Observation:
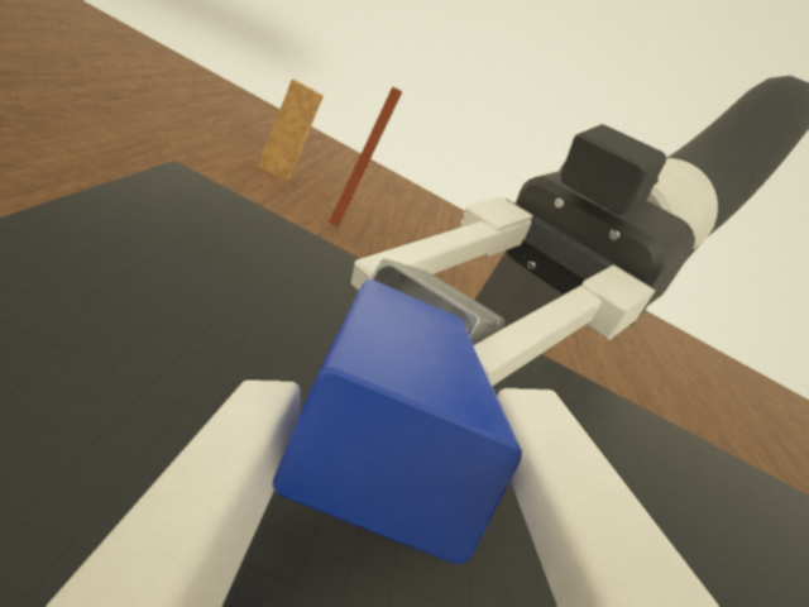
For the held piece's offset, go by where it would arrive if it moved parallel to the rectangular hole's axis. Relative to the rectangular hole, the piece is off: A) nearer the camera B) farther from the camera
A

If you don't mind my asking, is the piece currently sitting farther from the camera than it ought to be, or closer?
closer

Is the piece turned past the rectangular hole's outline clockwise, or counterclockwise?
counterclockwise

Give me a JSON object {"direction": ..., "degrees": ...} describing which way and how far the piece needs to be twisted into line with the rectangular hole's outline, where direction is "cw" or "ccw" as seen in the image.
{"direction": "cw", "degrees": 5.3}

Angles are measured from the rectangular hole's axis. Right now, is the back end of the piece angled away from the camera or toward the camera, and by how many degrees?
Toward the camera, 24.1 degrees

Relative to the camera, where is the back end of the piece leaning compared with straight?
Toward the camera

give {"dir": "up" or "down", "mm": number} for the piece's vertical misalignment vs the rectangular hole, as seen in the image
{"dir": "down", "mm": 2}

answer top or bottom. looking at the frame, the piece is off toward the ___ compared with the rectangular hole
bottom

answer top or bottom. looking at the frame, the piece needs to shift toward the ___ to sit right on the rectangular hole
top

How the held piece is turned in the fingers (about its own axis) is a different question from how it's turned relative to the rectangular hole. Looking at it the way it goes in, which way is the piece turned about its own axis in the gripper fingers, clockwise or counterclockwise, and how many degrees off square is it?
21.8° clockwise

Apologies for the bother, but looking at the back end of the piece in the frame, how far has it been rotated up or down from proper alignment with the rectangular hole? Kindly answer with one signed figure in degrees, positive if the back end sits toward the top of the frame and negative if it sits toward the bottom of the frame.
-14.0°

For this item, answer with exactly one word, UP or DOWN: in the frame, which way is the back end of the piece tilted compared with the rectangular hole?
DOWN
